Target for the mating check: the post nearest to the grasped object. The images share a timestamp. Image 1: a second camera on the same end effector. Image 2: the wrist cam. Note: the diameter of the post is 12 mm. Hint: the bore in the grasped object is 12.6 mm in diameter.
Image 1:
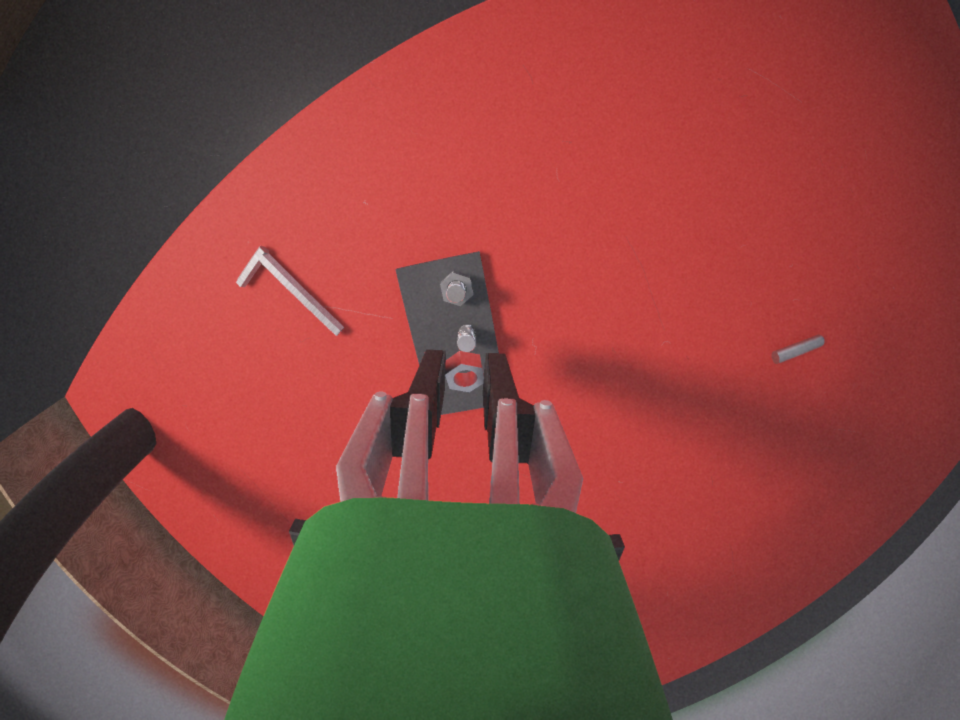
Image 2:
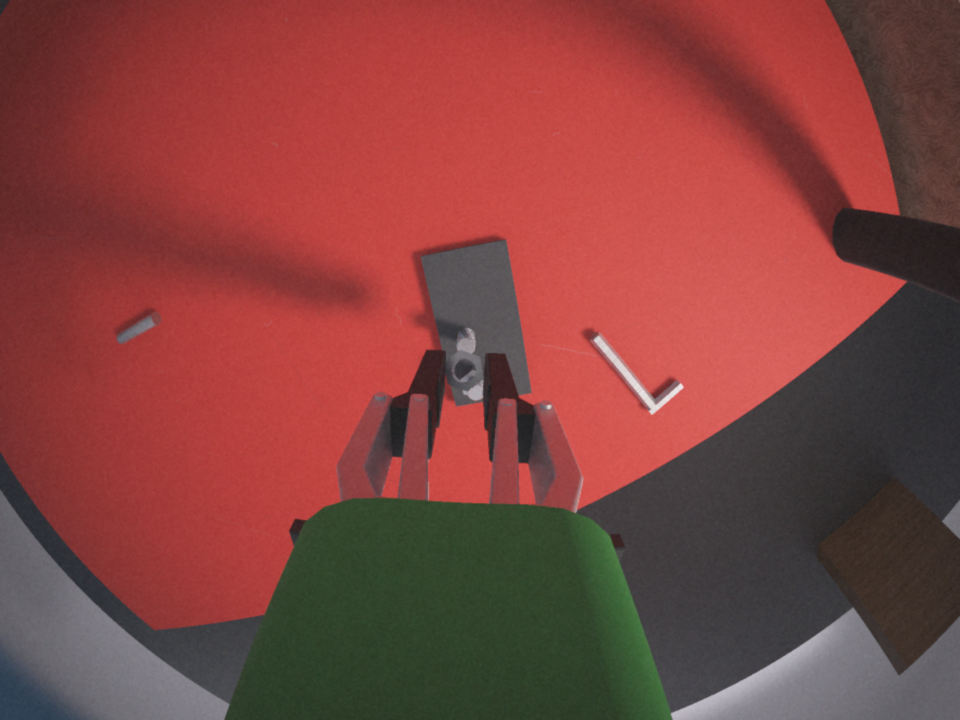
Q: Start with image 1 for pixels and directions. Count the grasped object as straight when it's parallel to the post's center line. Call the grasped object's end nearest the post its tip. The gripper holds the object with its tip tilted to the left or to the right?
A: The tip is tilted to the left.
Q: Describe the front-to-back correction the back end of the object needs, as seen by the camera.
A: Leaning toward the camera
